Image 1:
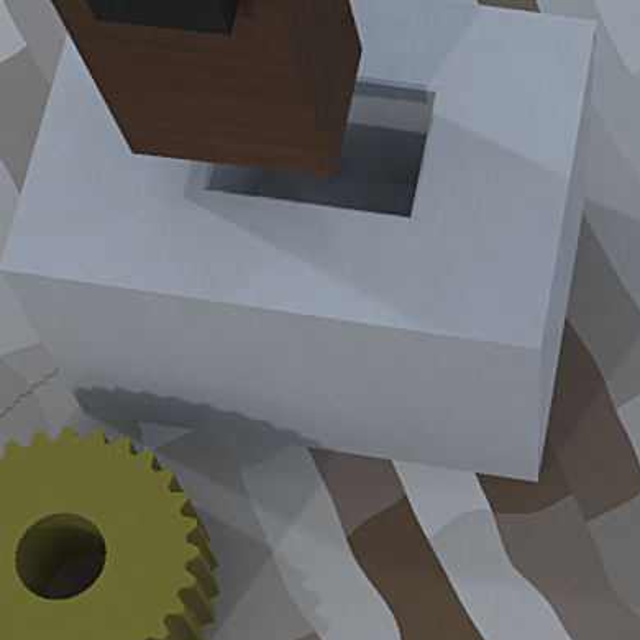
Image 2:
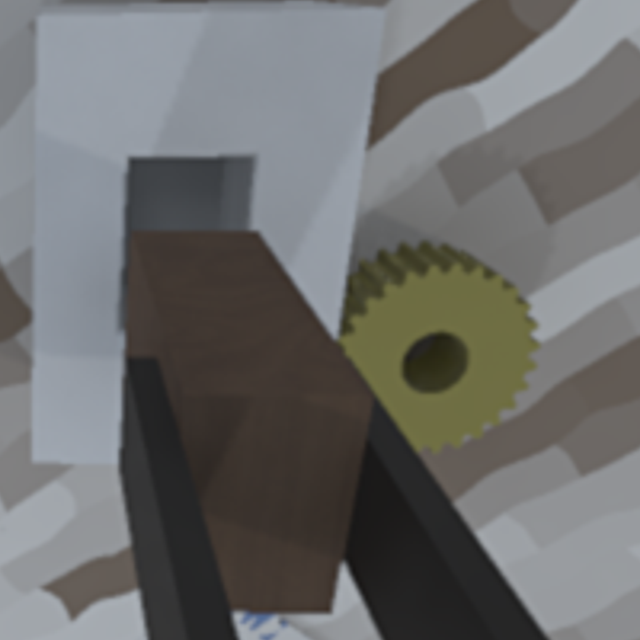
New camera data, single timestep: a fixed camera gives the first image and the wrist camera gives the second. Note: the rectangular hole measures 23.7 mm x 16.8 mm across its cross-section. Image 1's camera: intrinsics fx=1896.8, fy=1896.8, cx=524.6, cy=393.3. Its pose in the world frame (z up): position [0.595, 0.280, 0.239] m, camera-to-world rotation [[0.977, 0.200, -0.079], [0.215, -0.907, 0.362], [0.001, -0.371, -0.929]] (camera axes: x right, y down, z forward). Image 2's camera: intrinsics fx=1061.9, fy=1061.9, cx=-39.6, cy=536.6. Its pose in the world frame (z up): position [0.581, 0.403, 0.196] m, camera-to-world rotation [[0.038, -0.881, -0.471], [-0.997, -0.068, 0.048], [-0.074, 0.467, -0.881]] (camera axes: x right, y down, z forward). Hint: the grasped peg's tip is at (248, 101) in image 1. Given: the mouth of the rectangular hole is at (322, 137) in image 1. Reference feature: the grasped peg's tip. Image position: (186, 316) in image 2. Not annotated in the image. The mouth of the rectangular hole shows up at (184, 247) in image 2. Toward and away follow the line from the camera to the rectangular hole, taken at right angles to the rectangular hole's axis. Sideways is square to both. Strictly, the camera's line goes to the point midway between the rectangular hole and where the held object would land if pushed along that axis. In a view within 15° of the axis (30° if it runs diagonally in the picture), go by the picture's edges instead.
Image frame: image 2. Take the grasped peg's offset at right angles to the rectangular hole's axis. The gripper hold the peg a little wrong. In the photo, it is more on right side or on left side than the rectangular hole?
Left side

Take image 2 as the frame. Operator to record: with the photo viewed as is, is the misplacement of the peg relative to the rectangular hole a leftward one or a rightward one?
Leftward

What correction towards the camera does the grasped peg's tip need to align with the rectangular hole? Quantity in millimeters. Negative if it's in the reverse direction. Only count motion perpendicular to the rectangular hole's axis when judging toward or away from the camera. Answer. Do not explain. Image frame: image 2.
7.1

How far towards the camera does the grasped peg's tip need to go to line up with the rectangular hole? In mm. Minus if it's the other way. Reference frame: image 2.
7.1

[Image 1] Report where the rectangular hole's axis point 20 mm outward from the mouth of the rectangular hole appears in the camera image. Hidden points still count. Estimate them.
(304, 44)

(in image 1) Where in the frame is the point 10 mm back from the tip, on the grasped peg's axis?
(230, 55)

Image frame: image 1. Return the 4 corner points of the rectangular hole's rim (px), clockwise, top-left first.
(238, 62), (435, 90), (410, 215), (207, 186)

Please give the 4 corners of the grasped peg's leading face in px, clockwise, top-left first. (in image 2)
(130, 231), (257, 229), (237, 395), (121, 396)

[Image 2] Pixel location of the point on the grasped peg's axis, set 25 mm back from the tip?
(215, 389)

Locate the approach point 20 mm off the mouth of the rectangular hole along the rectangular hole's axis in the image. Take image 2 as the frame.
(203, 284)

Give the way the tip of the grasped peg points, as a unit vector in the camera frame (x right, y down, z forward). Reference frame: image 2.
[0.05, -0.52, 0.85]

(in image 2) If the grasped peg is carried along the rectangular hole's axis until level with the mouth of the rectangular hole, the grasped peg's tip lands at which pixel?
(181, 303)

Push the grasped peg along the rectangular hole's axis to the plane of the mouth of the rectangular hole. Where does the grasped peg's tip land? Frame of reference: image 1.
(255, 129)

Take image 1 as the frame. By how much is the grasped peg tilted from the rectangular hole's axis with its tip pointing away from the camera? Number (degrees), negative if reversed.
0
